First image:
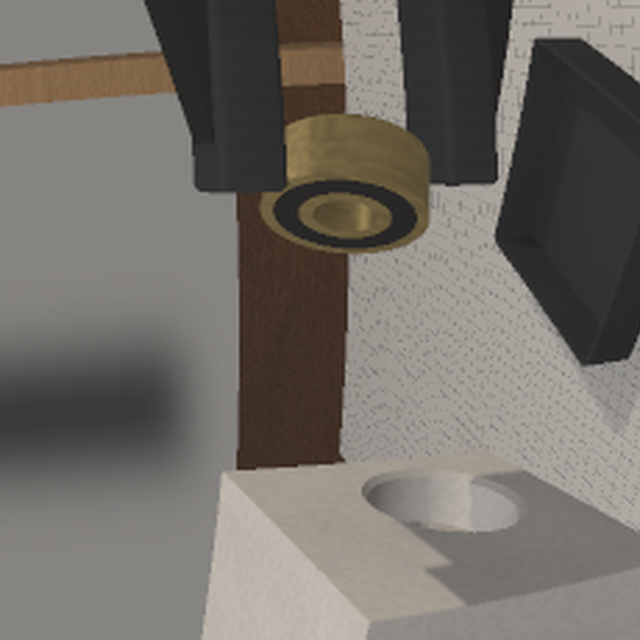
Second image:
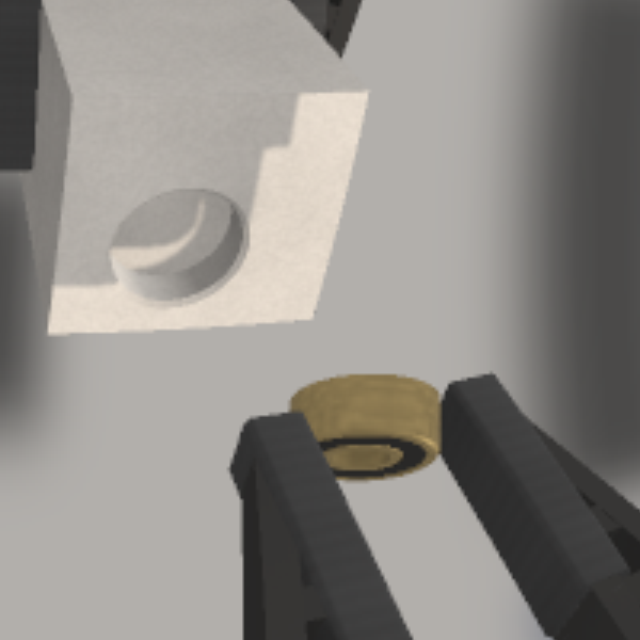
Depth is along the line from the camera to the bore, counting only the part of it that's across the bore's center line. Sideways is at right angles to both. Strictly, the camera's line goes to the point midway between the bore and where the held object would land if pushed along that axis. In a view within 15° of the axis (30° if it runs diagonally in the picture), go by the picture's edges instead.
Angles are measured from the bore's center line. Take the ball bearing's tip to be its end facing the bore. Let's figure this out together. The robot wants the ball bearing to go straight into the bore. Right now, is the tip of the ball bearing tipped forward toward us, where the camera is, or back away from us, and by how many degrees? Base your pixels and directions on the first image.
Forward toward us, 29 degrees.
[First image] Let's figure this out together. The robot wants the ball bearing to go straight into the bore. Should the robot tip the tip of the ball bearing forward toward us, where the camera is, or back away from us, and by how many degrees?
Back away from us, 29 degrees.
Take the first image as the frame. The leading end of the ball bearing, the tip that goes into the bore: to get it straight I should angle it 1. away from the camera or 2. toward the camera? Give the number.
1
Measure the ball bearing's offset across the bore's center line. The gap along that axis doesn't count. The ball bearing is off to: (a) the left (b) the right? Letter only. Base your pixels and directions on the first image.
a
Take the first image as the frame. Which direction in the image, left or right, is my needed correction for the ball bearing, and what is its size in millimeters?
Right, 12.8 mm
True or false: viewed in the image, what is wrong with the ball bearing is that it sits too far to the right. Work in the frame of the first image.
False
